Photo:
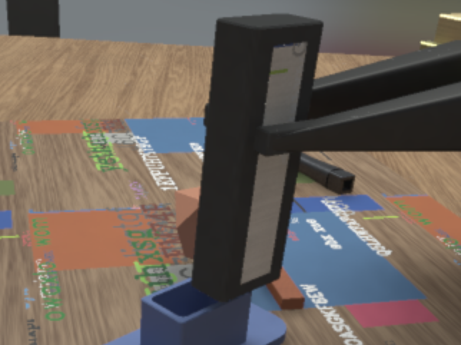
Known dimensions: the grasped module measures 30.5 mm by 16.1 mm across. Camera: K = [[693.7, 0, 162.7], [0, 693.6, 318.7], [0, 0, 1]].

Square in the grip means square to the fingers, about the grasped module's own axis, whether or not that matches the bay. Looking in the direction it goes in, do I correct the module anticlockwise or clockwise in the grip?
clockwise
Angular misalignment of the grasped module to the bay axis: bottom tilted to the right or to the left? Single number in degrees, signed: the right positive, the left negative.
-1.3
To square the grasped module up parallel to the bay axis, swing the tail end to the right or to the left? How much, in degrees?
Left, 1.3°
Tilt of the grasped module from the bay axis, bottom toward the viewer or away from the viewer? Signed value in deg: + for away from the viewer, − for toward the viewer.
-0.1
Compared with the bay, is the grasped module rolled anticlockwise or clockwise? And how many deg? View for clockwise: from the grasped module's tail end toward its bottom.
Clockwise, 1.1°
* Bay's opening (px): [197, 294]
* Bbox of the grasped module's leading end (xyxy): [189, 262, 280, 303]
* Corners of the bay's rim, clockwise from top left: [148, 298], [211, 272], [245, 289], [182, 318]
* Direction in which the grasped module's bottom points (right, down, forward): [-0.06, 0.85, 0.52]
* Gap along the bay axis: 5.9 mm
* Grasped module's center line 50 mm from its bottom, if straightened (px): [251, 137]
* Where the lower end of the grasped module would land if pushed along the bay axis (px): [234, 296]
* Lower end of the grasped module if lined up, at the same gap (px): [198, 279]
